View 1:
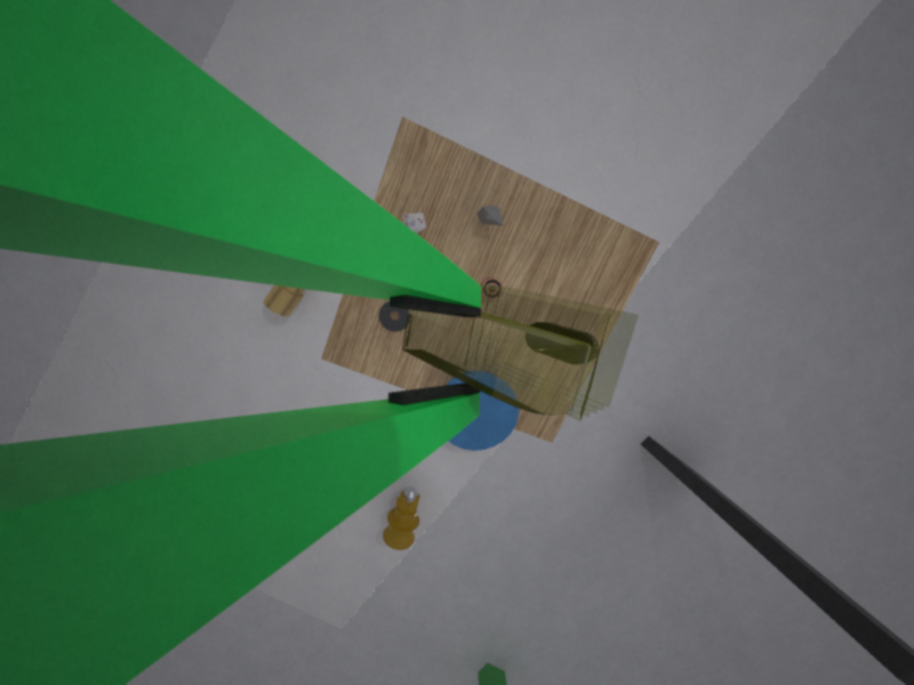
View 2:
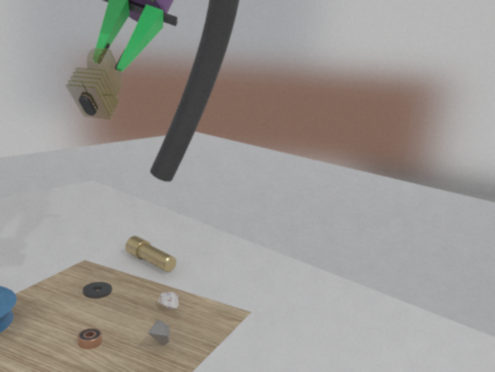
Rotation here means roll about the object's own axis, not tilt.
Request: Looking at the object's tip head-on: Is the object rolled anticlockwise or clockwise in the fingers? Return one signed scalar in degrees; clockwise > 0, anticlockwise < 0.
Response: -17
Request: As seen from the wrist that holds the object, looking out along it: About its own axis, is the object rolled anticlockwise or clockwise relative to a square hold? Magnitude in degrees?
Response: clockwise, 17 deg
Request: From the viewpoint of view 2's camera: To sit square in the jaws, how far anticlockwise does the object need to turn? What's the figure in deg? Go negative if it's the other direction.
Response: -17
